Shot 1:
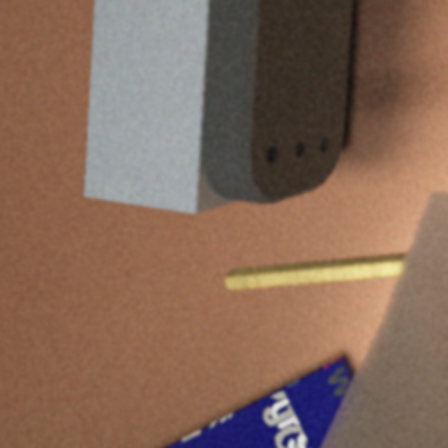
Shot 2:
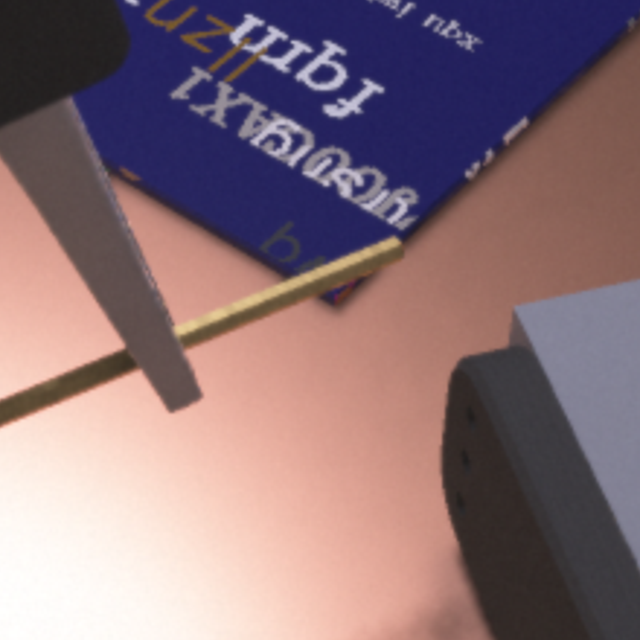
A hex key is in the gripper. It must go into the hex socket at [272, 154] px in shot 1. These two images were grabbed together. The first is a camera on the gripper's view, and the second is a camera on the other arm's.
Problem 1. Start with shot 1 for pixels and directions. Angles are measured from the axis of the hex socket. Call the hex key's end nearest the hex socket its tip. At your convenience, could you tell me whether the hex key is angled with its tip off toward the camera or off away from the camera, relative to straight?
Away
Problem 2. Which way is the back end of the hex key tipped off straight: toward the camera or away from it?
The back end is tipped toward the camera.
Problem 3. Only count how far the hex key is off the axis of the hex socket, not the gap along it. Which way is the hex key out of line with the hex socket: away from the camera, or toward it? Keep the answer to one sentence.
It is out of line toward the camera.
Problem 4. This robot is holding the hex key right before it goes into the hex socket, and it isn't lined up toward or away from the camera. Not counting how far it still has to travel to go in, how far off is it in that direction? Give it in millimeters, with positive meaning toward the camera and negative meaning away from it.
+11 mm
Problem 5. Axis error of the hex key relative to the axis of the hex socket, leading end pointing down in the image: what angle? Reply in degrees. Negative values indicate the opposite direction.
+13
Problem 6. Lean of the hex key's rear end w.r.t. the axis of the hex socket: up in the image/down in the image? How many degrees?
Up, 13°
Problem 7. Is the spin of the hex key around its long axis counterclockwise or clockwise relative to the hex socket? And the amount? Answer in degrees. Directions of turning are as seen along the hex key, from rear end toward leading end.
Hard to tell from this view: probably between 13° clockwise and 23° counterclockwise. A closer look or another angle would help.
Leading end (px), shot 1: (231, 279)
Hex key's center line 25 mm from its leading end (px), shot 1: (375, 266)
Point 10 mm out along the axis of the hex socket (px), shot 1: (320, 160)
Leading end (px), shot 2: (398, 248)
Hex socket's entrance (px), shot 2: (471, 418)
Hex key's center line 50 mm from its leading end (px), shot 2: (59, 389)
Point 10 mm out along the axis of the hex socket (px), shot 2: (400, 434)
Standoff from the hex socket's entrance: 0.005 m
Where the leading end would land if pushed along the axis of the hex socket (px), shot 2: (438, 240)
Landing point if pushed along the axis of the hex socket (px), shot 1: (201, 273)
